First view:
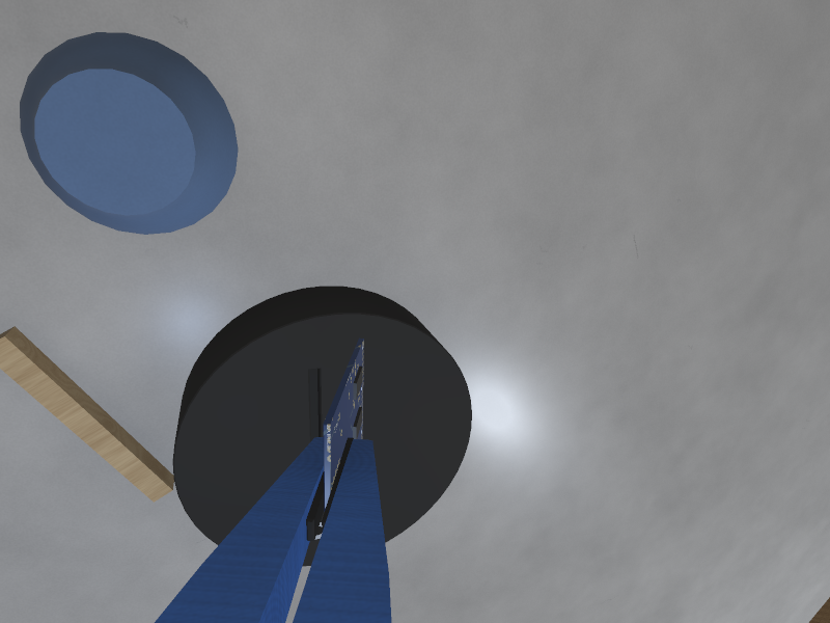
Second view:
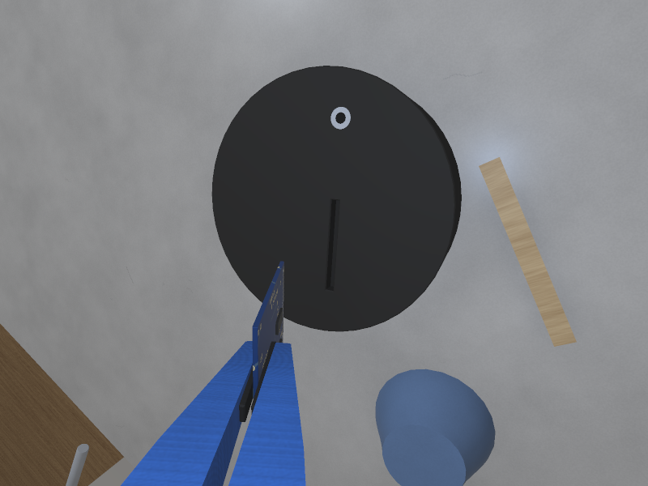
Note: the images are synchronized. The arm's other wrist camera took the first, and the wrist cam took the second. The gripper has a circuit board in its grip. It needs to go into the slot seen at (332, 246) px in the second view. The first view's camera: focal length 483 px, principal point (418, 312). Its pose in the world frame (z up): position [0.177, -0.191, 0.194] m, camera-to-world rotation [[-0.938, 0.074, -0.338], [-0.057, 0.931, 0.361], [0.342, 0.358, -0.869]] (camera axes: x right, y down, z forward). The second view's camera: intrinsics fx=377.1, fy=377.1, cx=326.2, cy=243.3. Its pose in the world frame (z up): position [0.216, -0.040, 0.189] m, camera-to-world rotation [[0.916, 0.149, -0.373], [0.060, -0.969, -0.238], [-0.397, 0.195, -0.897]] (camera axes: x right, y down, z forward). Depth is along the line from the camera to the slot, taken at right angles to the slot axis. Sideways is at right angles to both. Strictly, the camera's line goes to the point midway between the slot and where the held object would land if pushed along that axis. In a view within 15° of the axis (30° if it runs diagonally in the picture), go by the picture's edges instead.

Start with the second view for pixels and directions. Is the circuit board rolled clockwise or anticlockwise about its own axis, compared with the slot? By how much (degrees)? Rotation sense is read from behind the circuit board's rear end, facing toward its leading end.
0°
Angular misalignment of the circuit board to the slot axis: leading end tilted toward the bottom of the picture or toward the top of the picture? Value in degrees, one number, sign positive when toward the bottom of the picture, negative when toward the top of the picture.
-16
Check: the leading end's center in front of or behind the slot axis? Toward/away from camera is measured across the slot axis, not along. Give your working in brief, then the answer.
The second view: leading end at (281, 305), slot at (332, 246)
The first view: leading end at (360, 395), slot at (315, 418)
Let g be the gap along the axis, d the offset away from the second view's camera, and s the offset downward in the second view
s ≈ 10.7 mm
In the second view it looks 30.9 mm out along the axis: 0.43 g + 0.9 d - 0.06 s = 30.9
In the first view it looks -2.9 mm out along the axis: 0.56 g - 0.37 d - 0.74 s = -2.9
Solving: g = 24.4 mm, d = 23.4 mm
Answer: behind
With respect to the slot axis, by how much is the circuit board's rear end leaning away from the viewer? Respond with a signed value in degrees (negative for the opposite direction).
-15
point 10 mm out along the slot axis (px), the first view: (319, 433)
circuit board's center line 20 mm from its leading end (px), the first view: (351, 426)
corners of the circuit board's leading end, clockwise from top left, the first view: (359, 338), (364, 338), (362, 447), (358, 447)
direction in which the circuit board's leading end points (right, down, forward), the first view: [0.03, -0.30, 0.95]
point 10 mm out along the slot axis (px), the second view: (323, 251)
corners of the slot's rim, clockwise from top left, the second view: (331, 199), (339, 200), (332, 291), (325, 289)
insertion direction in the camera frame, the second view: [0.40, -0.20, 0.90]
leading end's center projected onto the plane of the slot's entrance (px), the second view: (306, 288)
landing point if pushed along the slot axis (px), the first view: (345, 362)
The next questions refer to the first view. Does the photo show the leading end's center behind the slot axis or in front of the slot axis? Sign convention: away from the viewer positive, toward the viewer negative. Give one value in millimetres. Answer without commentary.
-18.7
